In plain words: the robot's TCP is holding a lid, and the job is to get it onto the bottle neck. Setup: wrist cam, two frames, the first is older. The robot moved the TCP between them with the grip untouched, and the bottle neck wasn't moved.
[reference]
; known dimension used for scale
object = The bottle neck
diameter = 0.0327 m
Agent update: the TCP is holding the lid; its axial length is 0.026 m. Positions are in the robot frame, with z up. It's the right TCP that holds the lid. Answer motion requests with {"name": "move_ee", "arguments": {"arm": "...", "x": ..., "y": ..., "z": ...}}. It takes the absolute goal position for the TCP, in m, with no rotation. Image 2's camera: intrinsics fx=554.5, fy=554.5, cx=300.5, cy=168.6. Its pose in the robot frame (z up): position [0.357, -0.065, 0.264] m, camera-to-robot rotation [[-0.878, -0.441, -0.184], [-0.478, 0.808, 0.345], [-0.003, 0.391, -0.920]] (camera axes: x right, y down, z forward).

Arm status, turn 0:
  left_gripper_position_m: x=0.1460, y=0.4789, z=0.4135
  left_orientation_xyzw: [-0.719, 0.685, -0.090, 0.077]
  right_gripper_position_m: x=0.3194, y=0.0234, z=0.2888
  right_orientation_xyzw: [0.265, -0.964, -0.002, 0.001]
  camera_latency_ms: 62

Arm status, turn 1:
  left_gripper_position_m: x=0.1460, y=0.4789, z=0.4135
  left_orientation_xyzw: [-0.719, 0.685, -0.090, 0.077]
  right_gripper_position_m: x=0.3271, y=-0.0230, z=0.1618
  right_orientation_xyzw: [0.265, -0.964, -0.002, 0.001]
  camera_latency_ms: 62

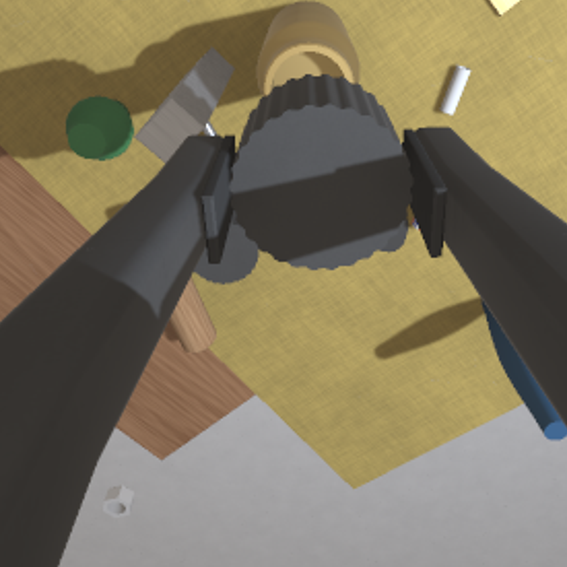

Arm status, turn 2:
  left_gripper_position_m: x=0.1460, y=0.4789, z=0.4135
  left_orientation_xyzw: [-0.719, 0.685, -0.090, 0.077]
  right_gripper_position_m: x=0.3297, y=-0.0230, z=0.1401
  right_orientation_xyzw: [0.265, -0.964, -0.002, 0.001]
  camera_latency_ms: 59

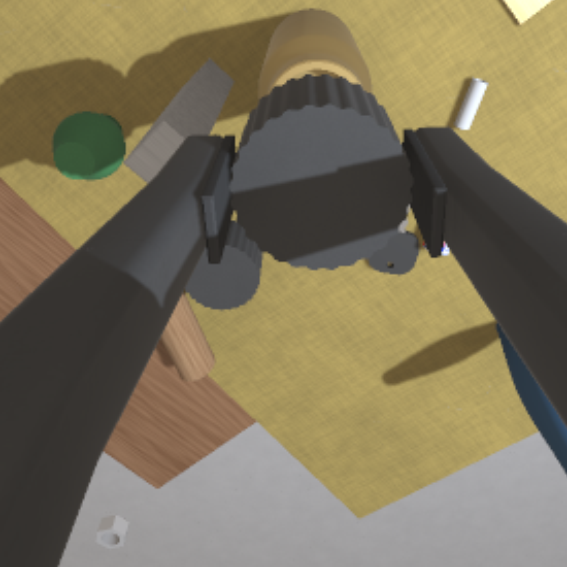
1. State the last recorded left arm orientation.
[-0.719, 0.685, -0.090, 0.077]
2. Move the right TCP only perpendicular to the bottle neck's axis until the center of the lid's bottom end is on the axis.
{"name": "move_ee", "arguments": {"arm": "right", "x": 0.3290, "y": -0.0225, "z": 0.1401}}
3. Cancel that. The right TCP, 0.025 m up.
{"name": "move_ee", "arguments": {"arm": "right", "x": 0.3297, "y": -0.0230, "z": 0.1651}}
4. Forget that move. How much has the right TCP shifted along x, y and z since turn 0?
x=0.0103, y=-0.0464, z=-0.1487
